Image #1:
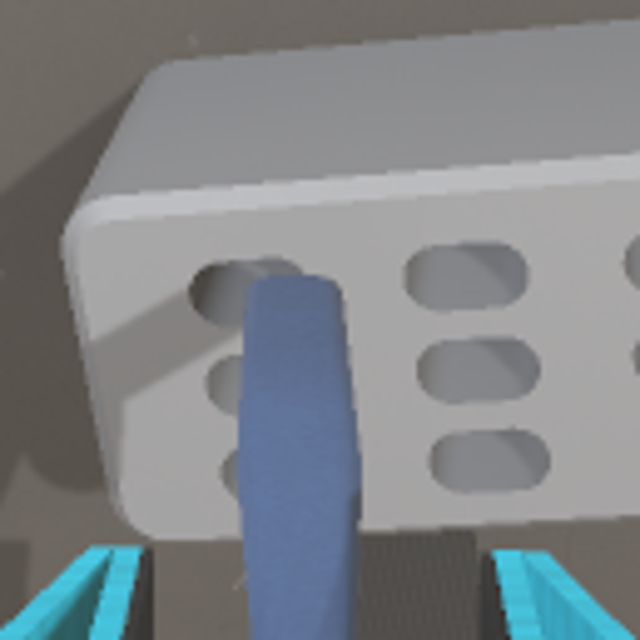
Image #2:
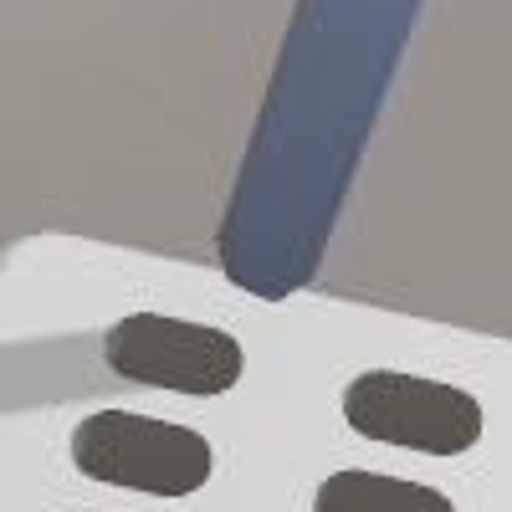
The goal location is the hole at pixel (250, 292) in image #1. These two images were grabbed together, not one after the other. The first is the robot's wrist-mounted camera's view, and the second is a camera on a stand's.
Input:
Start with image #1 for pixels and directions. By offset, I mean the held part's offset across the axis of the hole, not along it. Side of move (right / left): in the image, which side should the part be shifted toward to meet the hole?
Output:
Left
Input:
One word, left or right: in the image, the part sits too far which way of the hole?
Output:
right
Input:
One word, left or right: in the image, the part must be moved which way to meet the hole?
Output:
left
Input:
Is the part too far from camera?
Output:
No
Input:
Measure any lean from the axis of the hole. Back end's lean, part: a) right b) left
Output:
a
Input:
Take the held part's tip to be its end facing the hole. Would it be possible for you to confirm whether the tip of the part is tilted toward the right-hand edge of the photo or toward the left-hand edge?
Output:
It is tilted toward the left-hand edge.
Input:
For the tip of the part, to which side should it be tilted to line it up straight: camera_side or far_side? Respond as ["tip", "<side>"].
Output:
["tip", "camera_side"]
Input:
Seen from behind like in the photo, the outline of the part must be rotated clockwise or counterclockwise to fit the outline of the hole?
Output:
counterclockwise
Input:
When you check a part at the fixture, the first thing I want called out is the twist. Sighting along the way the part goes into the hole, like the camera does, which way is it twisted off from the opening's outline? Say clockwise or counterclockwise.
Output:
clockwise
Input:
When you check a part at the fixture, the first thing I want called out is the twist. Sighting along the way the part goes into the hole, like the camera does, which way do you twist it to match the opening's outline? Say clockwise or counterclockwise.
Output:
counterclockwise
